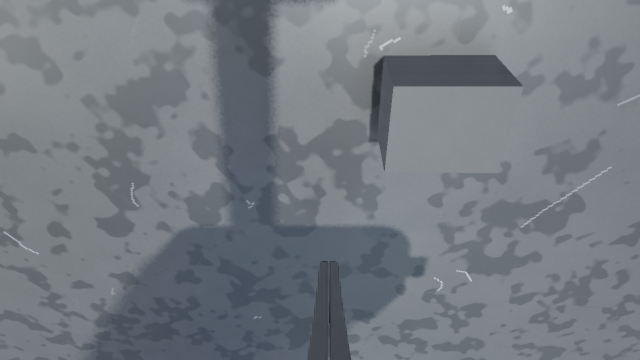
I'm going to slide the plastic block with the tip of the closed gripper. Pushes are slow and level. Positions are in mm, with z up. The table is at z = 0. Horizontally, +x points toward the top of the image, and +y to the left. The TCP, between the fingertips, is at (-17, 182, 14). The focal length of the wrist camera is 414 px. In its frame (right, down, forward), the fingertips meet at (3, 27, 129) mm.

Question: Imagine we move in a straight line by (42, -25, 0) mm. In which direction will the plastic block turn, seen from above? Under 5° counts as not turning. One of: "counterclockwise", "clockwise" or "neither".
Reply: neither

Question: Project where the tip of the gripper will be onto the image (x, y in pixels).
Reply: (431, 154)
